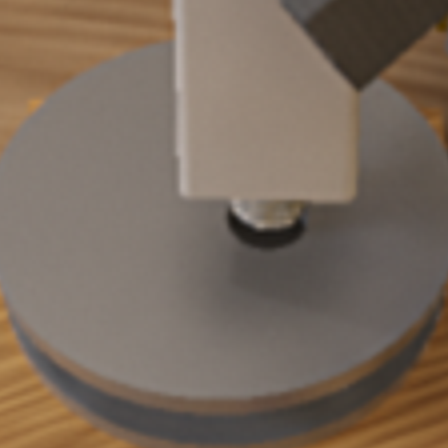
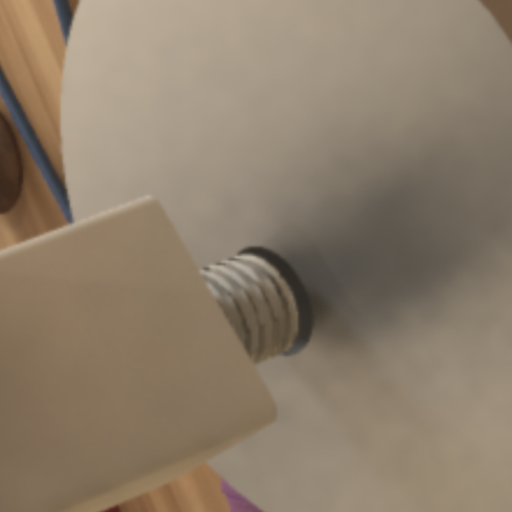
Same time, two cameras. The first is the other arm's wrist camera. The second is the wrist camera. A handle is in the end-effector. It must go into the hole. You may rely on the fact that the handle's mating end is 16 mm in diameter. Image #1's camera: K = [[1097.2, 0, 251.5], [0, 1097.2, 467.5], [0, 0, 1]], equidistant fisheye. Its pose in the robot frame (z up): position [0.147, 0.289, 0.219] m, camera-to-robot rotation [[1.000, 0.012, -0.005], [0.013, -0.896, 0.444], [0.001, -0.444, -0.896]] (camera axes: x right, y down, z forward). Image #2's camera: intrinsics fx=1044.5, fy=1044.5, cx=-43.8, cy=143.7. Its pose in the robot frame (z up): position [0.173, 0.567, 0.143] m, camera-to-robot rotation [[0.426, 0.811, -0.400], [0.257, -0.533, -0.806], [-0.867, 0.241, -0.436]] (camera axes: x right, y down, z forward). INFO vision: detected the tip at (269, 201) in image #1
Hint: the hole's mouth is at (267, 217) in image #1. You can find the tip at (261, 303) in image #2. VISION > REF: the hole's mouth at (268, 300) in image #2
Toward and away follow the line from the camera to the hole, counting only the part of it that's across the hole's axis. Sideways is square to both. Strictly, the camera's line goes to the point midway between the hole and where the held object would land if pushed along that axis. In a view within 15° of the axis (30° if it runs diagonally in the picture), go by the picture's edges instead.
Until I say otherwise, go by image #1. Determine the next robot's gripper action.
Move the handle 1.9 mm toward the camera. Then push it straight in.
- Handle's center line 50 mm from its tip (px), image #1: (270, 18)
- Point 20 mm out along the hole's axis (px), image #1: (269, 153)
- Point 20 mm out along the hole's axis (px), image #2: (166, 343)
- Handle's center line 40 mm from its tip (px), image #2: (39, 392)
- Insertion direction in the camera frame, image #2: [0.87, -0.24, 0.44]
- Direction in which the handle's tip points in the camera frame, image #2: [0.87, -0.23, 0.44]
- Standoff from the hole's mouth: 3.0 mm
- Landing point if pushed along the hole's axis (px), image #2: (275, 297)
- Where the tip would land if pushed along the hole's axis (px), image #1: (268, 210)

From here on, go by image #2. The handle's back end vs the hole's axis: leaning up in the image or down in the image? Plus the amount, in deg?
Up, 1°

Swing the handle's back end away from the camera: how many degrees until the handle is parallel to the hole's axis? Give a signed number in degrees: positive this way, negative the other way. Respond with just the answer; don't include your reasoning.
+1
